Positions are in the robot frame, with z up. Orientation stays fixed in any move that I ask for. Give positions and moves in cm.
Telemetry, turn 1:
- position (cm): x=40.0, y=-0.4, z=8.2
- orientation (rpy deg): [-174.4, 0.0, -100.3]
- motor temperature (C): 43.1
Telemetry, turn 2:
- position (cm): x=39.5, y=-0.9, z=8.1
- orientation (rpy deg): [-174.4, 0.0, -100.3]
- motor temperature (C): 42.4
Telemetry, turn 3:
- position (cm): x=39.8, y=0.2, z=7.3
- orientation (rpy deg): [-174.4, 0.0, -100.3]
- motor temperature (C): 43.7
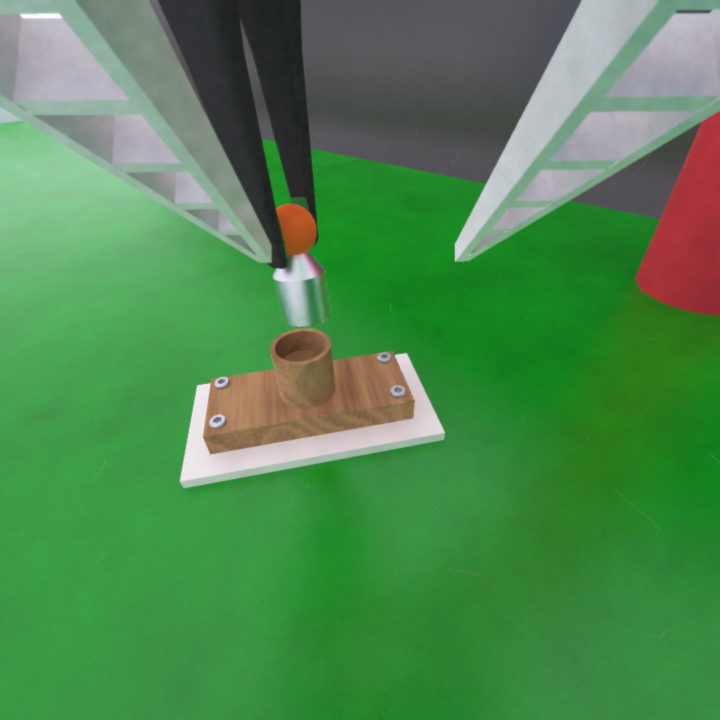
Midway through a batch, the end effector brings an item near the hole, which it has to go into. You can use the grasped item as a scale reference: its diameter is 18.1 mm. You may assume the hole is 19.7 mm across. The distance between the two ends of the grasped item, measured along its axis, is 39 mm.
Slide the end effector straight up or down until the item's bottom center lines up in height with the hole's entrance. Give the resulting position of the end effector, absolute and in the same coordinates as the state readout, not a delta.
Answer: x=39.8, y=0.2, z=6.0
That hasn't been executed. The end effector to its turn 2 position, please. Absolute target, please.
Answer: x=39.5, y=-0.9, z=8.1
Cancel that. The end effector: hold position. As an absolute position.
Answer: x=39.8, y=0.2, z=7.3
